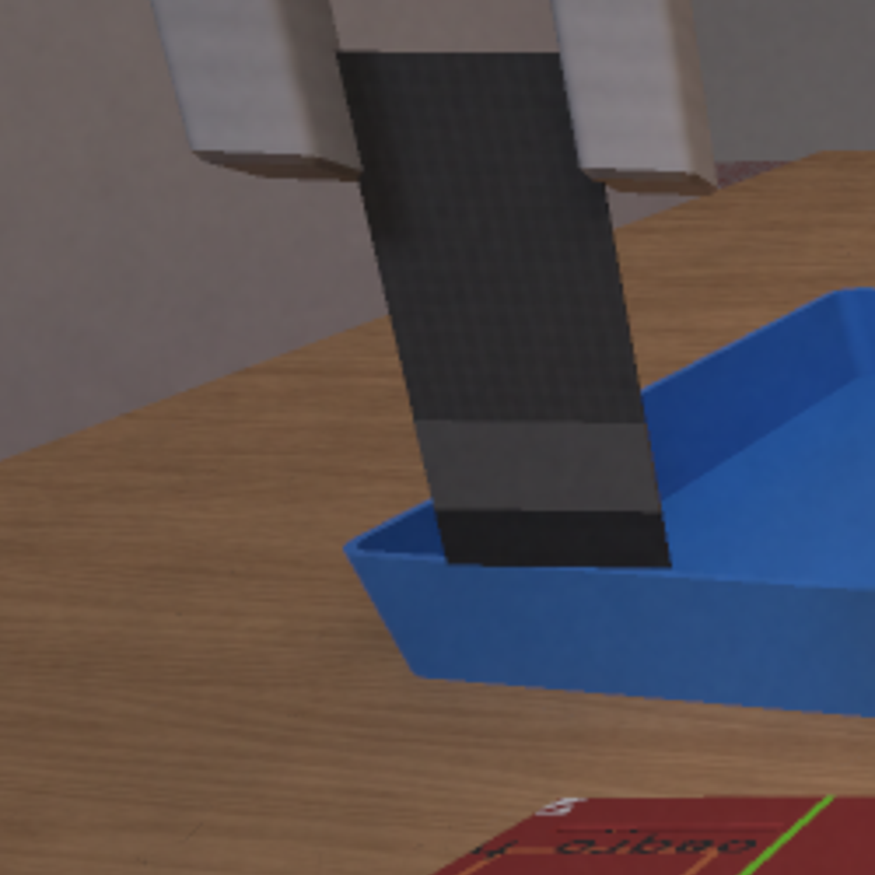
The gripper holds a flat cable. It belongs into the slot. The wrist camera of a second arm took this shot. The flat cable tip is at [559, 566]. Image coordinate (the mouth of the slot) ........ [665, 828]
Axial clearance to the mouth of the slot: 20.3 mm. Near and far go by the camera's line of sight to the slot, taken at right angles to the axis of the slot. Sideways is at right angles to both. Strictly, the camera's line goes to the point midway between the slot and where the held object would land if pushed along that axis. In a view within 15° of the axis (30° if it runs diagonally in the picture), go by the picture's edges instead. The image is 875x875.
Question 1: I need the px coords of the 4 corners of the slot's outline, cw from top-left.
[550, 831], [560, 825], [779, 824], [772, 830]
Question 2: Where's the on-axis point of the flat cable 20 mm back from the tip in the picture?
[498, 264]
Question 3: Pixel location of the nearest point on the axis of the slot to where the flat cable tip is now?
[606, 567]
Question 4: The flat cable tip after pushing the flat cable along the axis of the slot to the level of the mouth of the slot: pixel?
[622, 826]
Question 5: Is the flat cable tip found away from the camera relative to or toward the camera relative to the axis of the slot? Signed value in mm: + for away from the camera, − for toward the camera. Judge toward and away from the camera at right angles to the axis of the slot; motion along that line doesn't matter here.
+2.2
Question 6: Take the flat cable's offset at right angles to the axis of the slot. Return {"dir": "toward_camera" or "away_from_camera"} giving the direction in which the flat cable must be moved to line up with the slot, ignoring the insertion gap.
{"dir": "toward_camera"}
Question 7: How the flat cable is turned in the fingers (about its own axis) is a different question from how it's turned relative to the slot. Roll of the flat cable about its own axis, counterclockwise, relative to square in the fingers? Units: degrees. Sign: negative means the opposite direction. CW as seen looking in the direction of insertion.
-14
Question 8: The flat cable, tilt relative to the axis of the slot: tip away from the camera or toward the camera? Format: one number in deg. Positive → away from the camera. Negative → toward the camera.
-2
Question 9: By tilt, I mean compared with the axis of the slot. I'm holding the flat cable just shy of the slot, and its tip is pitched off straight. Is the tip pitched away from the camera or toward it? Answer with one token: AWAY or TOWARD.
TOWARD
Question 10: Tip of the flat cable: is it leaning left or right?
Left.
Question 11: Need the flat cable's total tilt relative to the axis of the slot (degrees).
2°
